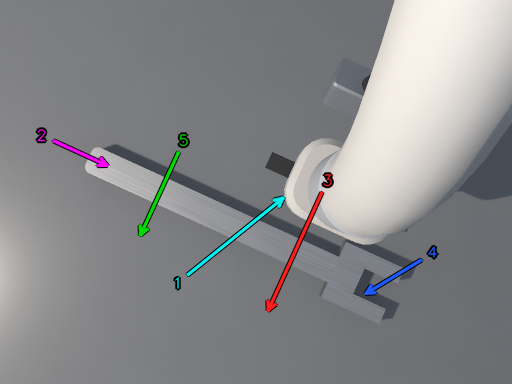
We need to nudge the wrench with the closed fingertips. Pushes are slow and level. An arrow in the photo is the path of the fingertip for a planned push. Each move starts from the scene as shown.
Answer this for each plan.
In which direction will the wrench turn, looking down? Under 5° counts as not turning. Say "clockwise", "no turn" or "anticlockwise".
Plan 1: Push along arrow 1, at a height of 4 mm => clockwise
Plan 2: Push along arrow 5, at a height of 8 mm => anticlockwise
